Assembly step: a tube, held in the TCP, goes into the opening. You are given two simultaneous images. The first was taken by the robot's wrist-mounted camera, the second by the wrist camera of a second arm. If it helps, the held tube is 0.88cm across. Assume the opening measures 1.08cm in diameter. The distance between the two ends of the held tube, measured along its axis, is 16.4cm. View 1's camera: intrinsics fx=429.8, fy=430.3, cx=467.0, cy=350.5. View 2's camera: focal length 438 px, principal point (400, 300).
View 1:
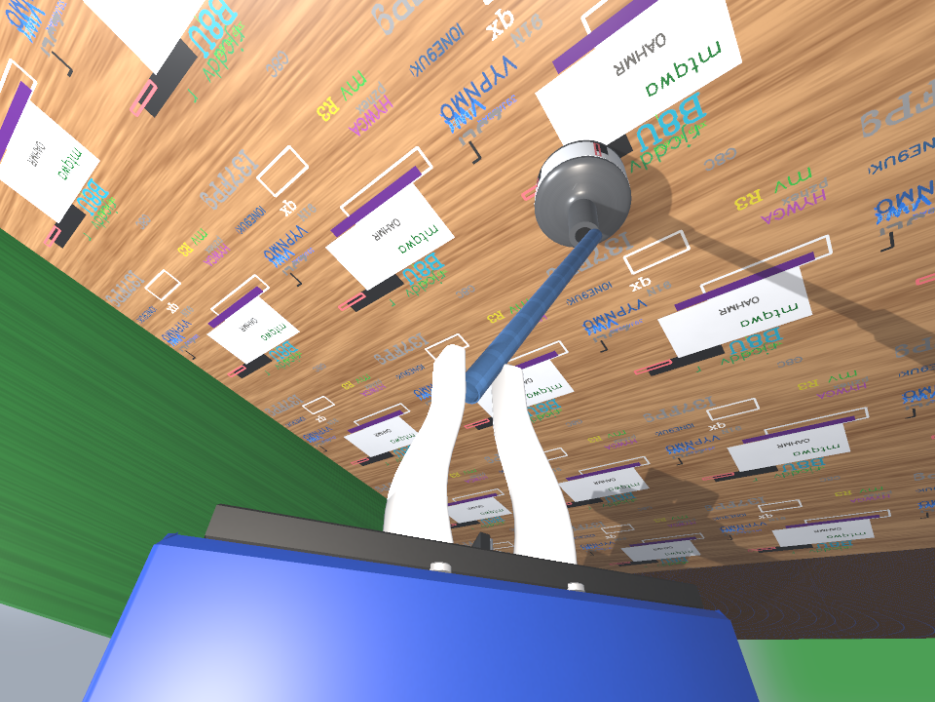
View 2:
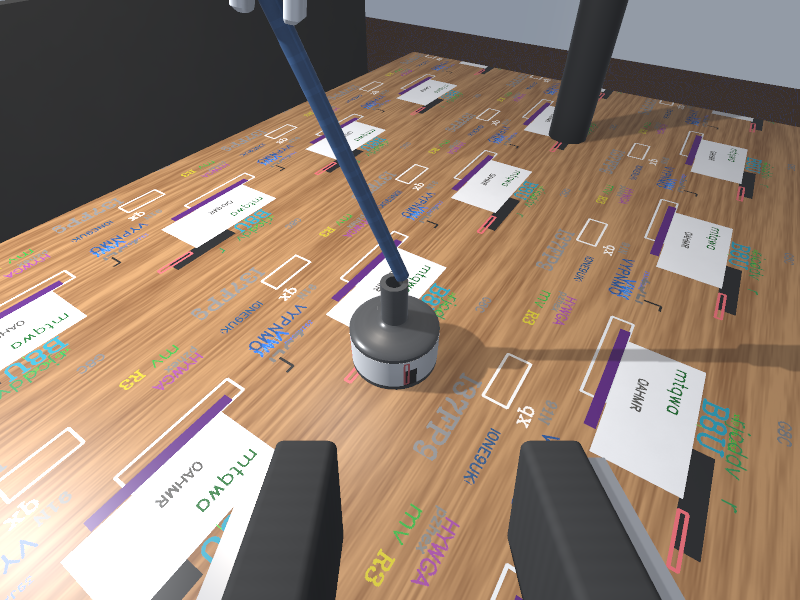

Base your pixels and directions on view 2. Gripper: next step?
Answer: Swing the tube's tail end 21° right and 2° to the near side, pivoting on its tip. Shift the tube 5.0 mm left and 3.0 mm to the near side. Then guide it straight in.
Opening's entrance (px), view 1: (584, 235)
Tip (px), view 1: (594, 236)
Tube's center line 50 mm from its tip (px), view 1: (570, 265)
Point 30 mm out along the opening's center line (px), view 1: (586, 262)
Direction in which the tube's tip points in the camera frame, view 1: [0.46, -0.49, 0.74]
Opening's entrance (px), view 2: (394, 281)
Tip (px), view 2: (402, 276)
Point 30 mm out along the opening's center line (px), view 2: (394, 243)
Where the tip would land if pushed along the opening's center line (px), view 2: (402, 278)
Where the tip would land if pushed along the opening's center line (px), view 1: (594, 234)
